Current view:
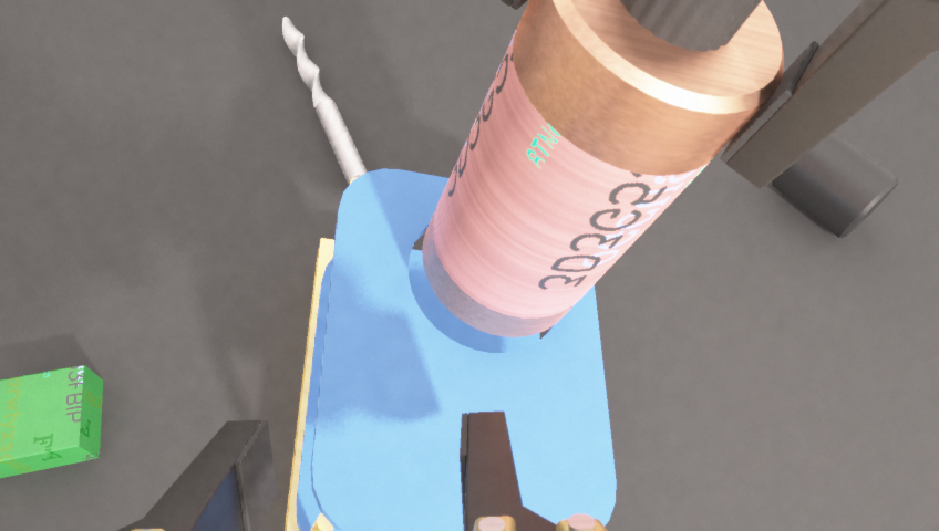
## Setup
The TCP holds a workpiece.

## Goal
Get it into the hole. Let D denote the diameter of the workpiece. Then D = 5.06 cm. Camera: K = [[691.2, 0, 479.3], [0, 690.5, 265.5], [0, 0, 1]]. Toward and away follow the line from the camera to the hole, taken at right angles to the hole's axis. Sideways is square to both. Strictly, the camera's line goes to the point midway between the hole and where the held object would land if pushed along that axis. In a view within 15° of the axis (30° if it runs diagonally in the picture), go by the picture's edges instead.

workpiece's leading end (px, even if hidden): (499, 265)
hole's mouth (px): (487, 277)
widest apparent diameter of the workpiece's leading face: 148 px
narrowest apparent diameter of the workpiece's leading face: 121 px
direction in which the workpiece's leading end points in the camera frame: [-0.30, 0.48, 0.82]
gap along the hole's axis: 10 mm
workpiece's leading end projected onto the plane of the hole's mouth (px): (489, 280)
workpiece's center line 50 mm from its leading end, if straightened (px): (563, 170)
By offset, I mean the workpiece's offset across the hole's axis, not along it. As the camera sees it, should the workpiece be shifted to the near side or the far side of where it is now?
the far side
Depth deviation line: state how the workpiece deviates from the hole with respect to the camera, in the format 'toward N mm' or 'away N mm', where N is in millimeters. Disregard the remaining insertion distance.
toward 1 mm
